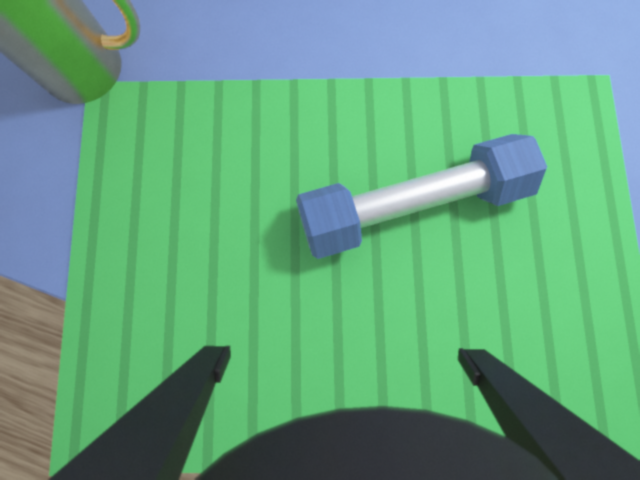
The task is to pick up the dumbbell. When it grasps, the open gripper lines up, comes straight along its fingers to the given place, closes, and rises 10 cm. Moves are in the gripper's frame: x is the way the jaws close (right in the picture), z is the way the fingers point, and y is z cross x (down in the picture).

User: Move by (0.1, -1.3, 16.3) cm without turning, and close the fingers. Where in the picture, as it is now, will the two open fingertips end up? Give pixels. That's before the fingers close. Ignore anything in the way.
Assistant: (278, 224) and (390, 225)

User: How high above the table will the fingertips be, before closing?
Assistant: 1.1 cm

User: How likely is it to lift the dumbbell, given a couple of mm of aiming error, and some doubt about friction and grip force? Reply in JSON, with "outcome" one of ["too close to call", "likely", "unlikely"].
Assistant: {"outcome": "too close to call"}

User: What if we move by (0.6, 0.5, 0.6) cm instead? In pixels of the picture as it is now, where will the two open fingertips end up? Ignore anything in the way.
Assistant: (250, 354) and (467, 357)

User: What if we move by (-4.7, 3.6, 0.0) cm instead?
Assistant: (114, 432) and (328, 435)

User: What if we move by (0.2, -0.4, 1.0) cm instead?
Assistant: (240, 328) and (454, 330)

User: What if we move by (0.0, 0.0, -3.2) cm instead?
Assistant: (208, 405) and (492, 409)
